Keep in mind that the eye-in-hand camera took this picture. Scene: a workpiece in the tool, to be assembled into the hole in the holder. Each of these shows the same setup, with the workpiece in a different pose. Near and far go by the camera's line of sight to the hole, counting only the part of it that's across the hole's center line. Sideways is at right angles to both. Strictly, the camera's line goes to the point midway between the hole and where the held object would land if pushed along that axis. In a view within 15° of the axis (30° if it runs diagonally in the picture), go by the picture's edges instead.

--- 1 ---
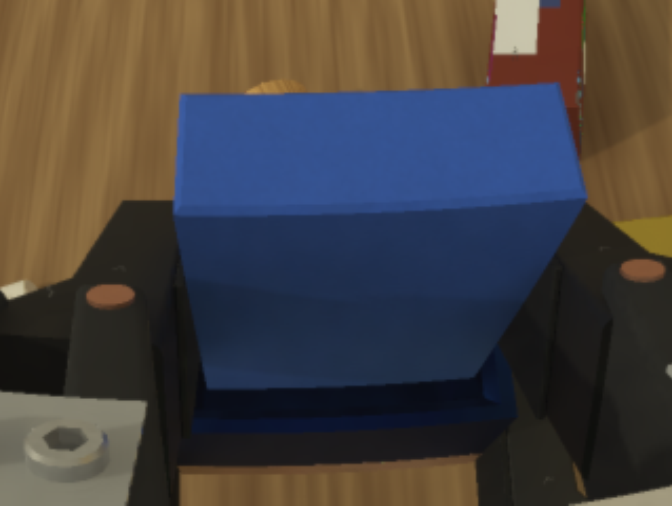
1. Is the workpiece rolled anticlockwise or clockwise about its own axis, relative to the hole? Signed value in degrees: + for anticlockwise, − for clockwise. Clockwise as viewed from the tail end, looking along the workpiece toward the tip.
0
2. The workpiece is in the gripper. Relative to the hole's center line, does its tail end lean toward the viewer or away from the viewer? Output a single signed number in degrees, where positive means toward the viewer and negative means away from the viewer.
0
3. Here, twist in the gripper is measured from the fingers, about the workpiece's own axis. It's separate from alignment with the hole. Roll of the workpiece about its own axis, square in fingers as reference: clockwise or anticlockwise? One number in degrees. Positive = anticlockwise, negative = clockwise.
0
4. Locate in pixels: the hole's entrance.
[338, 348]
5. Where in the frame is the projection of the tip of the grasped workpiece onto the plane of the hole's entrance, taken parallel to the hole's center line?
[338, 348]
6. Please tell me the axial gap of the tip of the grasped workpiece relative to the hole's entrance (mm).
1.5

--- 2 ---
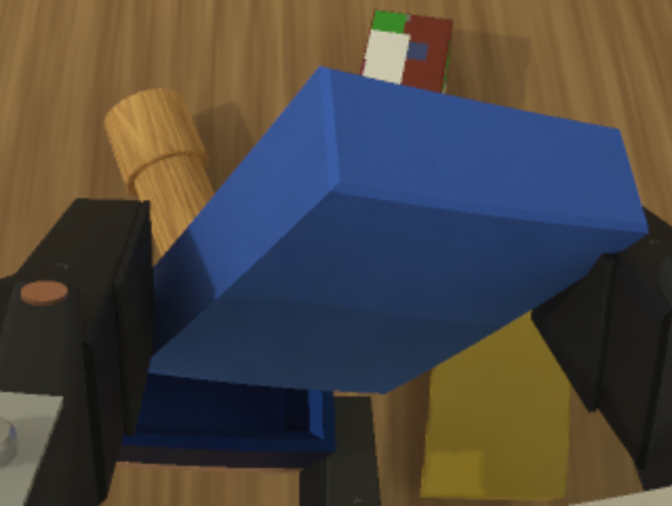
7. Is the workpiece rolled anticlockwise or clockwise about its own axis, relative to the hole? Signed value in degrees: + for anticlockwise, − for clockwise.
0
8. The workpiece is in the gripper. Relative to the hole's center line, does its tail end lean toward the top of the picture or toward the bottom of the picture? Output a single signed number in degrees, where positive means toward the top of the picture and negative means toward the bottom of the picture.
+4
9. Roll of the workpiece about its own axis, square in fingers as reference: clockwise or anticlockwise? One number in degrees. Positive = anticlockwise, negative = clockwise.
+1
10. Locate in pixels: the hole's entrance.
[192, 378]
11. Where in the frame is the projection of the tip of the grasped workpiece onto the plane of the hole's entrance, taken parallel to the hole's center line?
[231, 389]
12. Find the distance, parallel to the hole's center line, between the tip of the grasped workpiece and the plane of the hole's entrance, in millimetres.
Unclear when looking along the axis: about 26 to 45 mm. A look from the side would help.

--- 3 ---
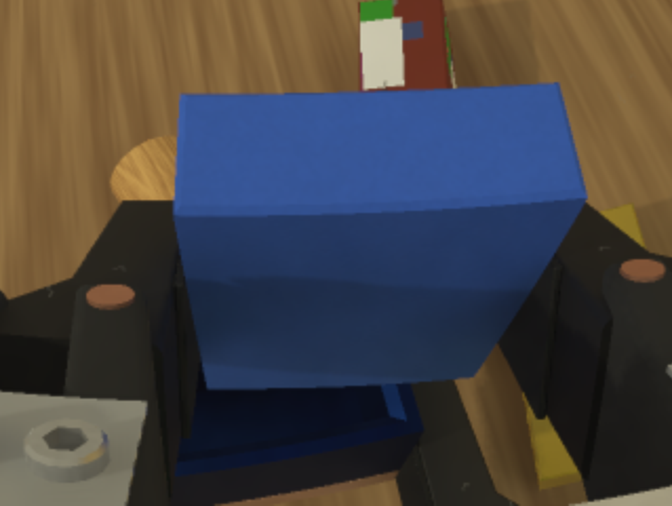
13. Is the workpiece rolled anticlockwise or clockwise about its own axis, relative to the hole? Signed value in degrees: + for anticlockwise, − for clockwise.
-10
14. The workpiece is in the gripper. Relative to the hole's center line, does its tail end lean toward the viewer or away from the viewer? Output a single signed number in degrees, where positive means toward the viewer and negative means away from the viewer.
+3
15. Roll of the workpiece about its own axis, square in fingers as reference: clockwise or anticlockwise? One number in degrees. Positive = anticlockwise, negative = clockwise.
0
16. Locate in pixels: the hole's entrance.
[243, 387]
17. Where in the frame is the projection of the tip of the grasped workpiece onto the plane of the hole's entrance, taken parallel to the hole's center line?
[333, 370]
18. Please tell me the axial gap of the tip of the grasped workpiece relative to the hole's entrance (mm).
11.4

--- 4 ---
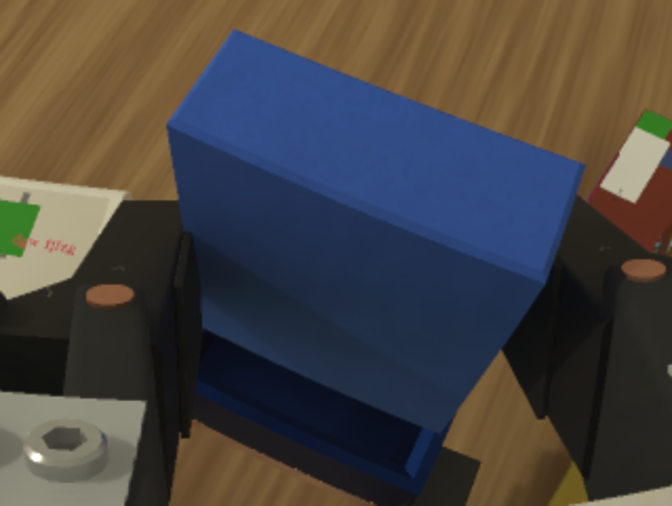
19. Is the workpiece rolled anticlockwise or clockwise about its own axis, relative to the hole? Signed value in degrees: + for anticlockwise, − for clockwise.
-1
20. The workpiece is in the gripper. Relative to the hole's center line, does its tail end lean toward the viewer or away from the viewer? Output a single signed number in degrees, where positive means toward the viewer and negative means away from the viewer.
0
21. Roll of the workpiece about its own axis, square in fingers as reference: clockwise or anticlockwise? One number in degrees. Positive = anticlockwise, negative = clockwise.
-28
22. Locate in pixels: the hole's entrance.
[317, 372]
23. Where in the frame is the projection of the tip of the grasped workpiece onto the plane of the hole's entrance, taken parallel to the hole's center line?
[313, 386]
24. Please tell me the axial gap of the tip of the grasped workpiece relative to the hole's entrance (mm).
28.3

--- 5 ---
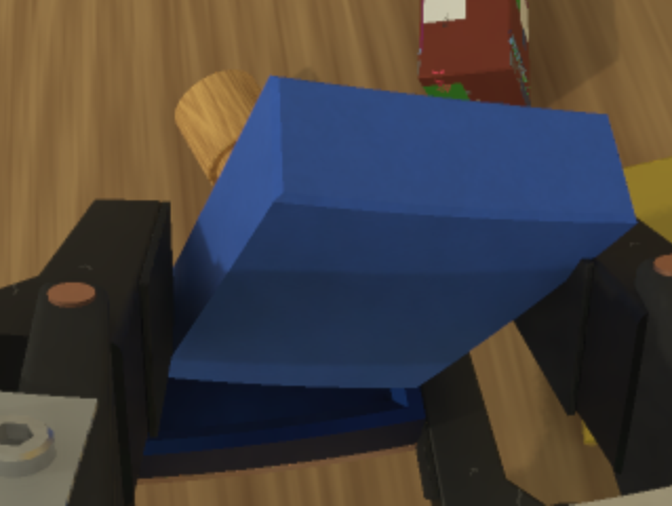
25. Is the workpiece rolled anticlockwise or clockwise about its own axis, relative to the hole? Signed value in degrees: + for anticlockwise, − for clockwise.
-6
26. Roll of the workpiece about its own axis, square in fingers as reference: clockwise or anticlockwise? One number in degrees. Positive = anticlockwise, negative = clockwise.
0
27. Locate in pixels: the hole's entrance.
[244, 364]
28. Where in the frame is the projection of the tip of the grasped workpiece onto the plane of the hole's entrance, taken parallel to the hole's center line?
[292, 356]
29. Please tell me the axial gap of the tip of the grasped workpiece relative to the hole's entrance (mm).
7.4

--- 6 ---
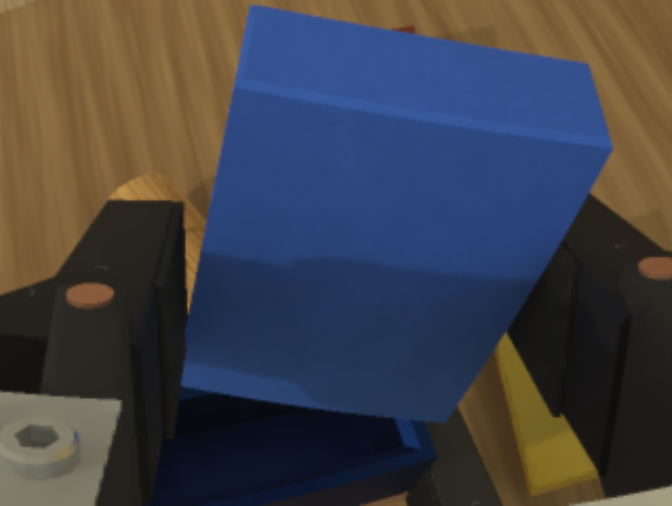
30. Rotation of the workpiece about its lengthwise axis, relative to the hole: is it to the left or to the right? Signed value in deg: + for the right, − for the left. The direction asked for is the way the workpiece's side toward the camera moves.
-21
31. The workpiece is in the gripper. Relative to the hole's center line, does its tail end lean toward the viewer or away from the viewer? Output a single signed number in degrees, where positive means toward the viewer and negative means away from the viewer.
-11
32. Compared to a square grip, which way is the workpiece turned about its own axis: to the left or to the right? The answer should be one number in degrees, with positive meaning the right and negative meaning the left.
-6
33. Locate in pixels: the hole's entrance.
[268, 427]
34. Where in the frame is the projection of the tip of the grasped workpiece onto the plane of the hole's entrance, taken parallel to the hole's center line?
[299, 423]
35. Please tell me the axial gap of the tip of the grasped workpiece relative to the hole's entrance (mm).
26.8

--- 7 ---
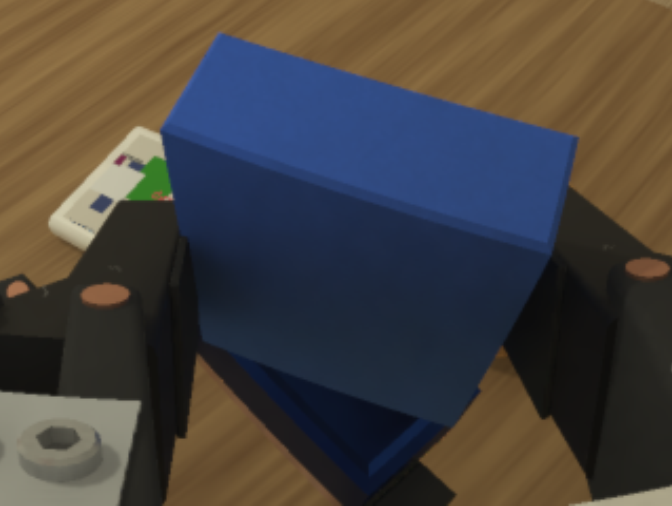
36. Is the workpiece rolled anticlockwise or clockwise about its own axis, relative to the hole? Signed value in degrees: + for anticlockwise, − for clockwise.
+26
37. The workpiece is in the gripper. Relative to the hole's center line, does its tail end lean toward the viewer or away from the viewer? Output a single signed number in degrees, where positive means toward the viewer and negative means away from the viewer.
-2
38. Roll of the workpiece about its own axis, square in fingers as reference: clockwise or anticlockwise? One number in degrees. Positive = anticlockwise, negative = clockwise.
-24
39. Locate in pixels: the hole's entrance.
[321, 341]
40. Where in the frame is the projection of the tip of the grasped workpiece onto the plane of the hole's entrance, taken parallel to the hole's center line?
[333, 386]
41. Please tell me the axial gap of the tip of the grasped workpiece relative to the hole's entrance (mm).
21.1
